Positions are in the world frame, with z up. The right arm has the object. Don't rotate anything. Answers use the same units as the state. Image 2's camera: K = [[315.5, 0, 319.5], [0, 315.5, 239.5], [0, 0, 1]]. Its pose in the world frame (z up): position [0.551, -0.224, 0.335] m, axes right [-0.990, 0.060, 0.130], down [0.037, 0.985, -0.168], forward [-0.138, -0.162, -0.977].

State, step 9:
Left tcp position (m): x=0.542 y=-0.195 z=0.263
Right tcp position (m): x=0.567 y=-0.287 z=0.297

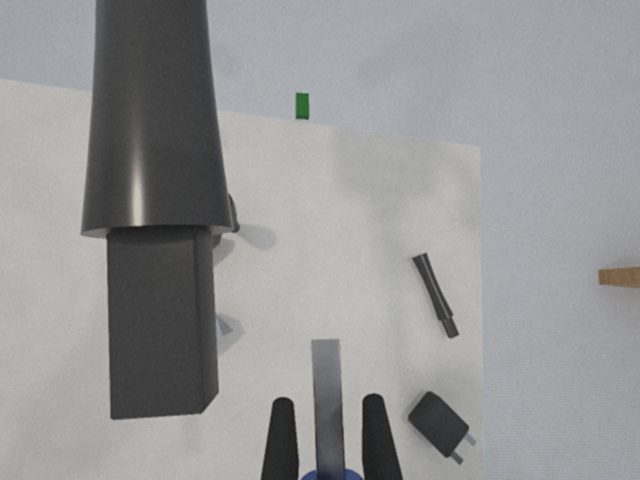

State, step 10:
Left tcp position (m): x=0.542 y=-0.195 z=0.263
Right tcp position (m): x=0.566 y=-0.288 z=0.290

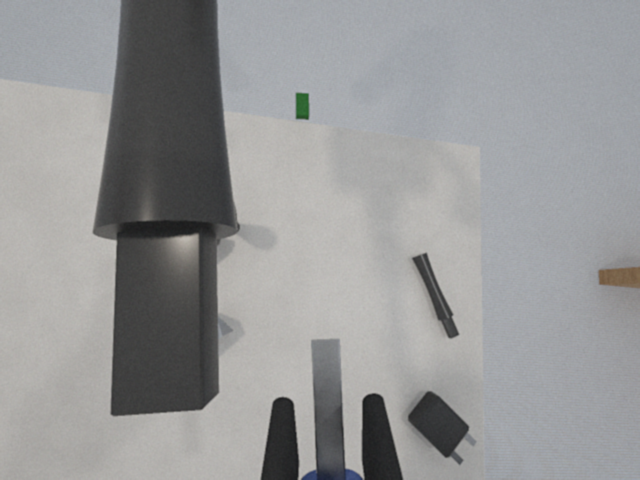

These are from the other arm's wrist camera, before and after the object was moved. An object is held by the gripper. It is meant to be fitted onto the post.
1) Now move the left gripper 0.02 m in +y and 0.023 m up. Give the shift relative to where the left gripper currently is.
x=0.000 y=0.020 z=0.023
